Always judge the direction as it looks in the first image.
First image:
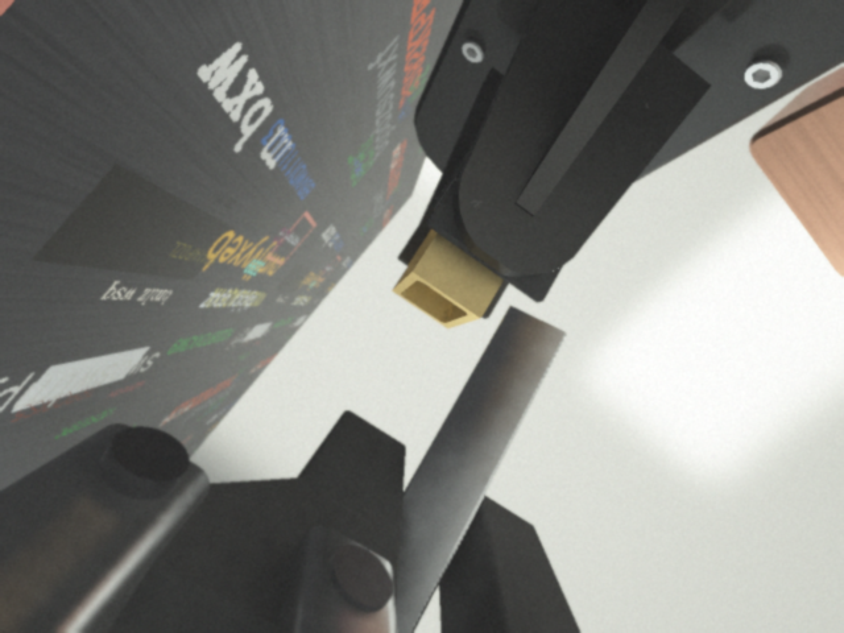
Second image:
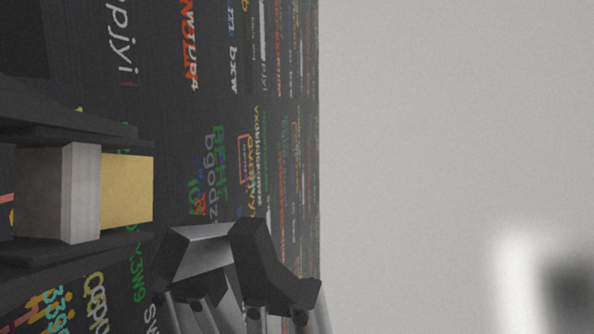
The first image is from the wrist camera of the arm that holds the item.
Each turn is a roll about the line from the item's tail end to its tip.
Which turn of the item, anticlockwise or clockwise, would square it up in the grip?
clockwise

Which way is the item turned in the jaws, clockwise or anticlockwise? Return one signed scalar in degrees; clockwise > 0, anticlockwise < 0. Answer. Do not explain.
-23
